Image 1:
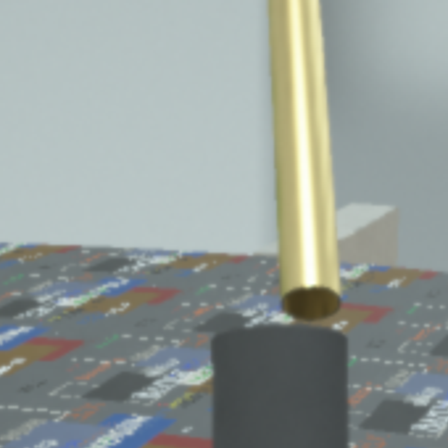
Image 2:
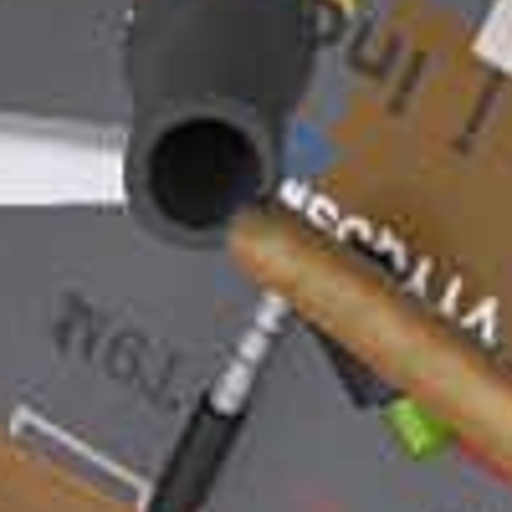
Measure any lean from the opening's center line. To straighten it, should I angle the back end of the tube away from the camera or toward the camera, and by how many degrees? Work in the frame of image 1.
Toward the camera, 25 degrees
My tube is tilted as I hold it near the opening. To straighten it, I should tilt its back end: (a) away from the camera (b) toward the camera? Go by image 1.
b
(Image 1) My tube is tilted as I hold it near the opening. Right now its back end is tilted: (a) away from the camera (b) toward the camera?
a
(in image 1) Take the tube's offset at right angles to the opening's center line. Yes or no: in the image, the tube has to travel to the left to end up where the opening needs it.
Yes
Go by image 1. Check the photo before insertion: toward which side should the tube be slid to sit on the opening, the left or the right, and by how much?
The left, 3 mm
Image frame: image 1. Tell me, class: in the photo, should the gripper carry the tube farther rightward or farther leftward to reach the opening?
It should carry it farther leftward.
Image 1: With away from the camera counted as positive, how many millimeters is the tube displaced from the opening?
5 mm
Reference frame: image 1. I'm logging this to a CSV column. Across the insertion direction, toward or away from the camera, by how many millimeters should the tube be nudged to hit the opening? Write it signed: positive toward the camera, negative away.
5
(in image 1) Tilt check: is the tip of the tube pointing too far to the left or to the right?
right
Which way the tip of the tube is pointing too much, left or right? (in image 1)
It points too much to the right.
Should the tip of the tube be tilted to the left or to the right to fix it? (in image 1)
The tip should be tilted to the left.
